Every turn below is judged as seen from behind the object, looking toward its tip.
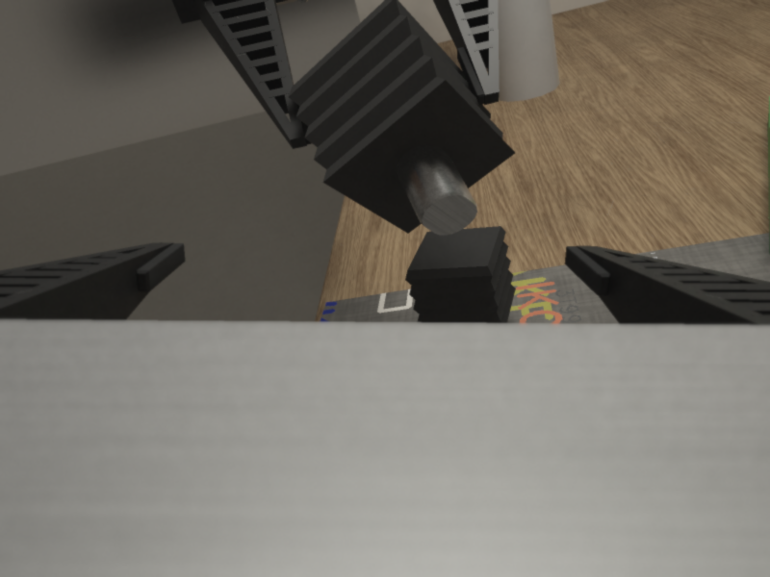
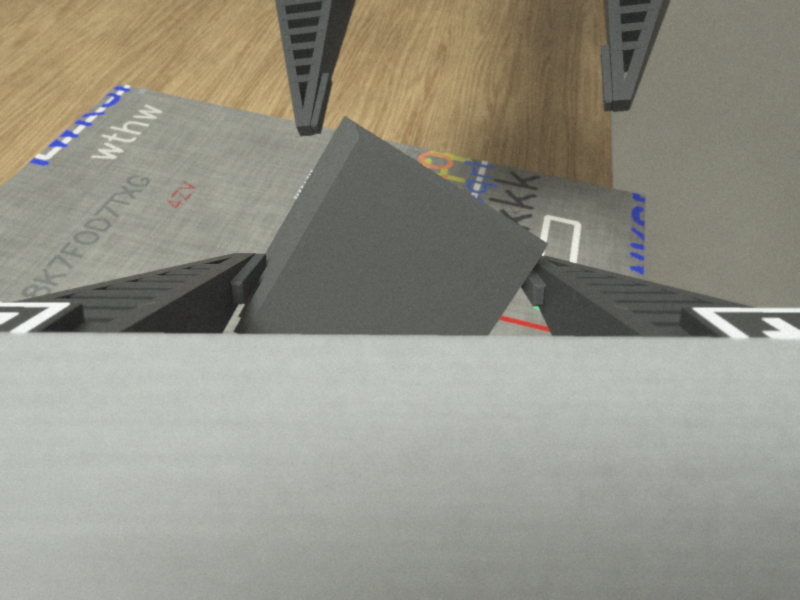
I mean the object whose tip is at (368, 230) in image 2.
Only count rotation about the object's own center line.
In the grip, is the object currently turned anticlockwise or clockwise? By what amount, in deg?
Clockwise, 31°
